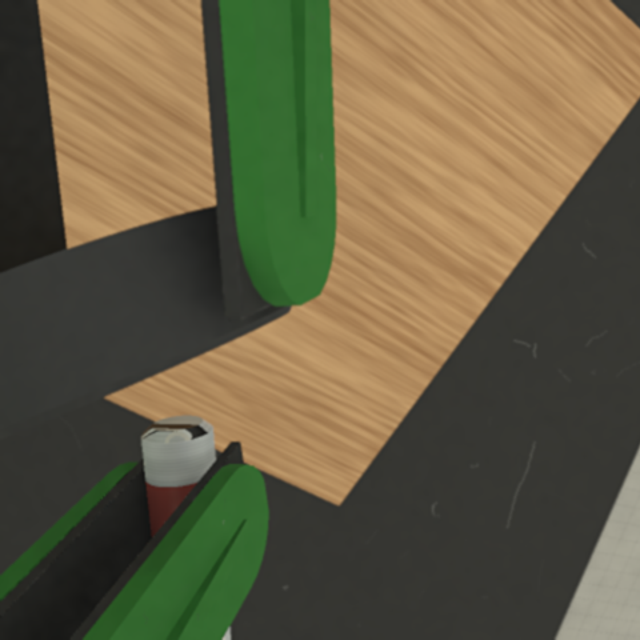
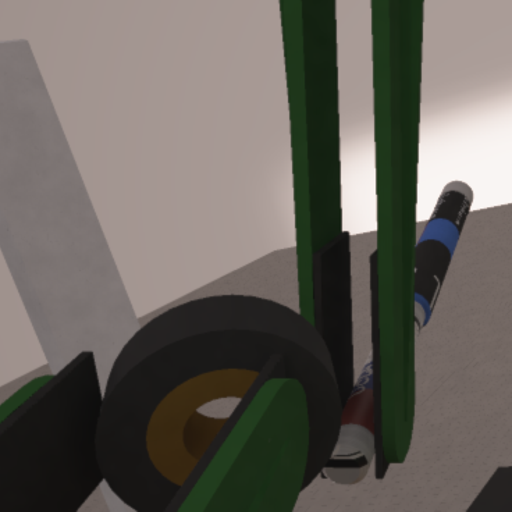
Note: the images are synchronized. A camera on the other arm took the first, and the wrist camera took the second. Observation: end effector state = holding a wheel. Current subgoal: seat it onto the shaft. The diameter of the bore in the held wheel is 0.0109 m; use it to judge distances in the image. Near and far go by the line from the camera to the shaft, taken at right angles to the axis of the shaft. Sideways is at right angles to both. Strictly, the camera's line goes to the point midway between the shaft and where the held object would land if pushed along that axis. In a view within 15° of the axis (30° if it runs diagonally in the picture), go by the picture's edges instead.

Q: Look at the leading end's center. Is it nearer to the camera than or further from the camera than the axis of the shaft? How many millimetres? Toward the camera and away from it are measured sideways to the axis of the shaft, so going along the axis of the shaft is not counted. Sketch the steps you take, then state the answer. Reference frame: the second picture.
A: The second picture: leading end at (225, 387), shaft at (342, 469)
The first picture: leading end at (142, 373), shaft at (177, 423)
Let g be the gap along the axis, d the offset away from the second picture's camera, and s the offset to the right in the second picture
s ≈ -23.5 mm
In the second picture it looks -5.3 mm out along the axis: 0.66 g + 0.75 d + 0.08 s = -5.3
In the first picture it looks 5.3 mm out along the axis: 0.95 g + 0.16 d + 0.26 s = 5.3
Solving: g = 15.0 mm, d = -17.8 mm
So: Nearer, 17.8 mm
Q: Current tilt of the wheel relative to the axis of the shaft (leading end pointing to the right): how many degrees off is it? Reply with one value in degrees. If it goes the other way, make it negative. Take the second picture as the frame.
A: -20
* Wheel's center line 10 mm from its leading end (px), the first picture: (94, 281)
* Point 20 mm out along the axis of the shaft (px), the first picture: (163, 280)
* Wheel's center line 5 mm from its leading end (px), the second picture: (225, 405)
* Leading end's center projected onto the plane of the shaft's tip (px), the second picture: (262, 337)
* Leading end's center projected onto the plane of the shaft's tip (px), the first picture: (156, 514)
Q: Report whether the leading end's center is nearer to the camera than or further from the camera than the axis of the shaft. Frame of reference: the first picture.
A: Nearer
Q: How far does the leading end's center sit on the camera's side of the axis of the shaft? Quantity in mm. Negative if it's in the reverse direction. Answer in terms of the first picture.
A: +29.4
